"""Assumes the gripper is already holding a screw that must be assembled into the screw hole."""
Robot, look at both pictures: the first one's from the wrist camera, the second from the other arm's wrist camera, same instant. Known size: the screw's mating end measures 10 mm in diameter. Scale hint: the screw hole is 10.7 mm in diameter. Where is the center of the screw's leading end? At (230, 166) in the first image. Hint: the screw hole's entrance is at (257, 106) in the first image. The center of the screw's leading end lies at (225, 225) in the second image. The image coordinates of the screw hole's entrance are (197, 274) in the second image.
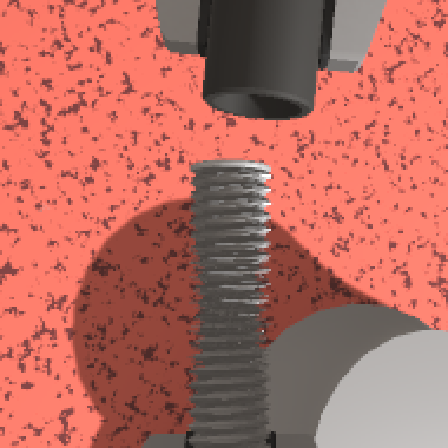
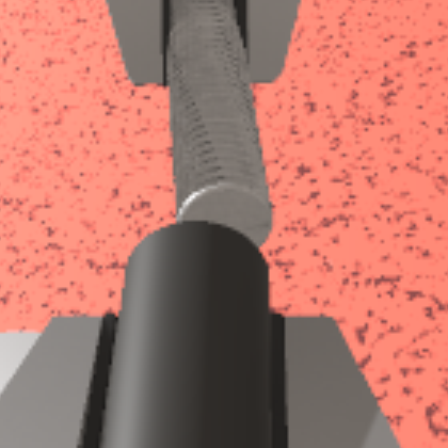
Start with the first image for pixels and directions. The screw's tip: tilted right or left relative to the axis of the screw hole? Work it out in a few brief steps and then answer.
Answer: Tip at (230, 166)
30 mm back along its center line: (229, 419)
If it were straight, that would be at (204, 418)
The difference has a component of 25.4 px right
At about 8.56 px/mm, that's 25.4 / 8.56 = 3.0 mm
Its back end leans asin(3.0 / 30) = 6° that way, so its tip points left
Answer: Left
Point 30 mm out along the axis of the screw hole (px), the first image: (231, 357)
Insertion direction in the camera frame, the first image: [0.10, -0.99, 0.07]
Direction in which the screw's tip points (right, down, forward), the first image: [0.00, -1.00, 0.06]
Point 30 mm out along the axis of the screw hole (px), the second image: (208, 97)
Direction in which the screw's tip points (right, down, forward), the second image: [0.10, 0.50, -0.86]
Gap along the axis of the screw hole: 7.4 mm
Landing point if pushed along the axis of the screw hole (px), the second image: (224, 277)
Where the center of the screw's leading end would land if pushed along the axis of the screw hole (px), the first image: (236, 105)
